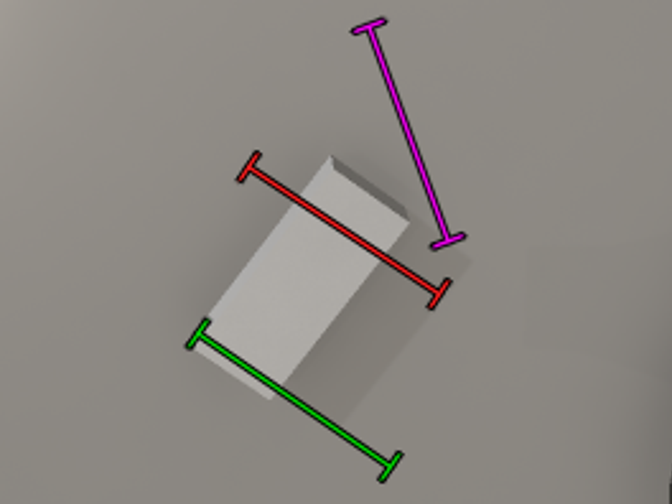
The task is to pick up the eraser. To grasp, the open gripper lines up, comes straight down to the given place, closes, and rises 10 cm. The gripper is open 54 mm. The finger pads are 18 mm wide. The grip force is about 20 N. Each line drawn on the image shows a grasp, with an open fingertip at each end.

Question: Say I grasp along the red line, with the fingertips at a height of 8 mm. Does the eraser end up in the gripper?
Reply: Yes.
